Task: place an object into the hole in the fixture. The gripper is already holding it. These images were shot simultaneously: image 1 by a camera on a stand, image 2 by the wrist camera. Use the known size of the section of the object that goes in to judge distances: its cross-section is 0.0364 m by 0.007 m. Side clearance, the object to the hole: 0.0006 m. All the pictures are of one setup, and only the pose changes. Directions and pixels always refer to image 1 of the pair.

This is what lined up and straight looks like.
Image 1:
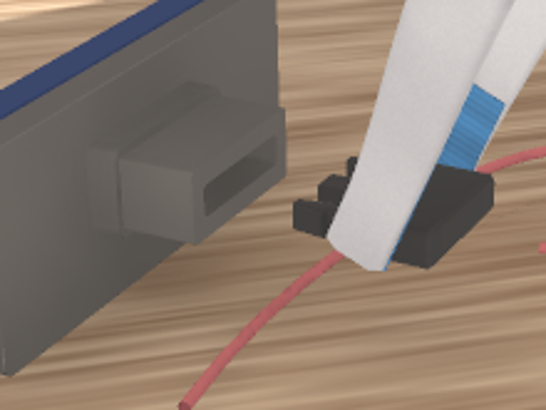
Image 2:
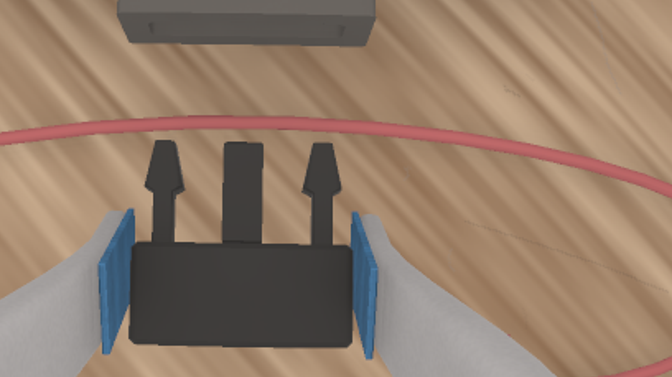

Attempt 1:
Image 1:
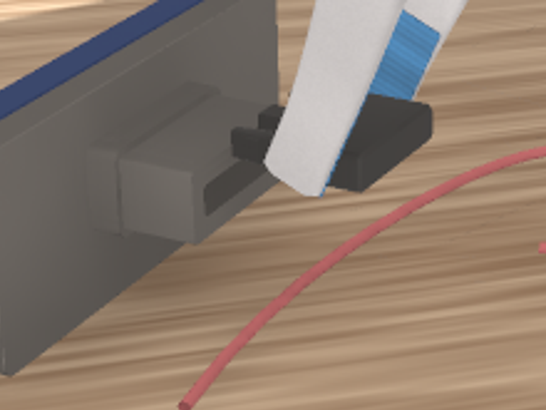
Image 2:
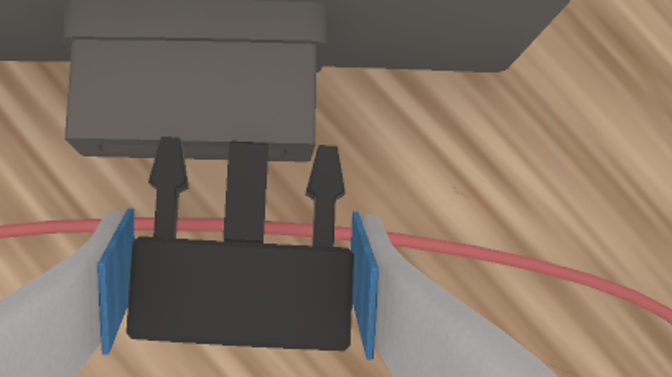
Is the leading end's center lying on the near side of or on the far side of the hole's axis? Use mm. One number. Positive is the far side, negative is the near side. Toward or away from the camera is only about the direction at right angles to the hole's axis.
6.3
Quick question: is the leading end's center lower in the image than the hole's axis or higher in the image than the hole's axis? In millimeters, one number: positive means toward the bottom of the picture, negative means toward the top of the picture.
-13.8
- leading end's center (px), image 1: (264, 122)
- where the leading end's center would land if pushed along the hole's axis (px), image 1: (262, 121)

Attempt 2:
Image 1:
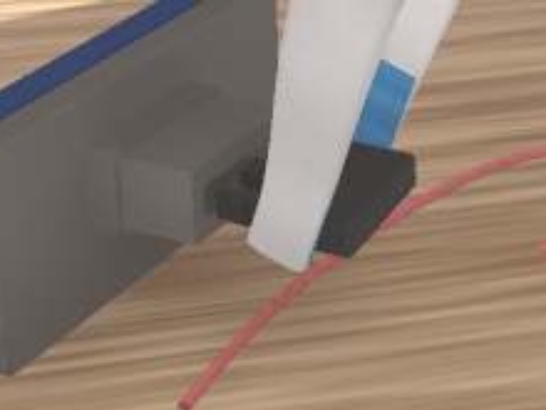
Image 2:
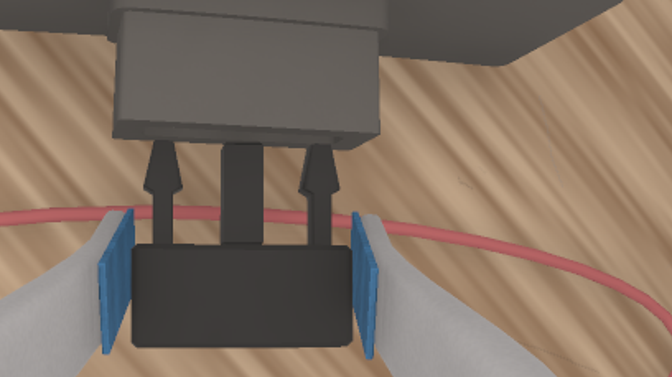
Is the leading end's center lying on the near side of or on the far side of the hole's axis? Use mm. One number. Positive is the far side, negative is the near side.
-0.5
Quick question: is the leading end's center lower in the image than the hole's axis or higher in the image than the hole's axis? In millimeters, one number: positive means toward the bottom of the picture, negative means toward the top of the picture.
-0.1
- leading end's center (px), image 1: (247, 175)
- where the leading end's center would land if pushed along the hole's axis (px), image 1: (240, 174)

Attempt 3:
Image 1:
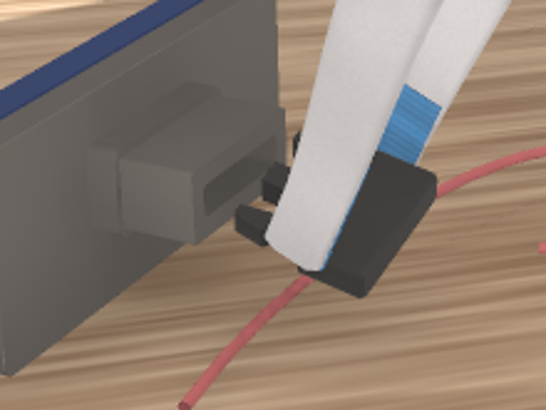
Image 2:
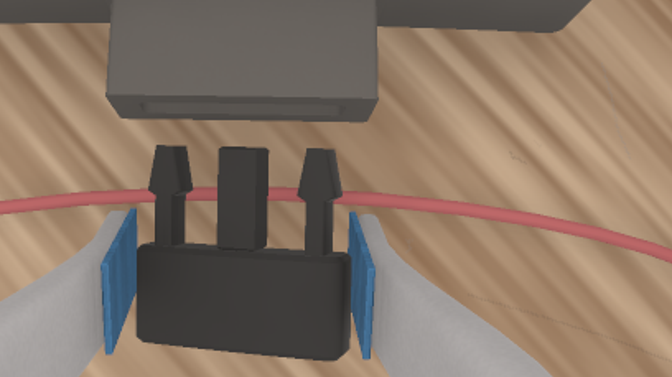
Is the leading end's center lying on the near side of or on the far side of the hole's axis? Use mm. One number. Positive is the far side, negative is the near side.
0.5
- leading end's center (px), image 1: (267, 180)
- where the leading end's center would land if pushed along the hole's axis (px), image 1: (242, 174)

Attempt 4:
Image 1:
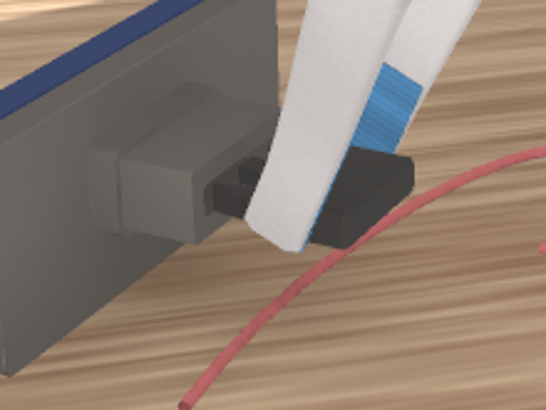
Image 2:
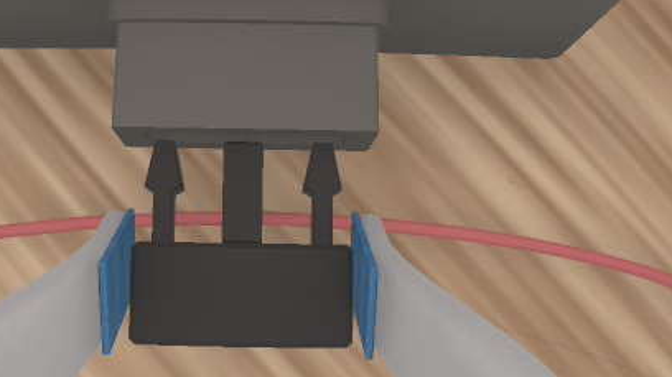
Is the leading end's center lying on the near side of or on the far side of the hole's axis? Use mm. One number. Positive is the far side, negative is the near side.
-0.4
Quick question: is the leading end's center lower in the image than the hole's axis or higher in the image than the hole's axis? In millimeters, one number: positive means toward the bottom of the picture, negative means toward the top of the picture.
-0.2
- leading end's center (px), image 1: (245, 174)
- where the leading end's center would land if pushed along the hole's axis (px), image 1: (240, 173)
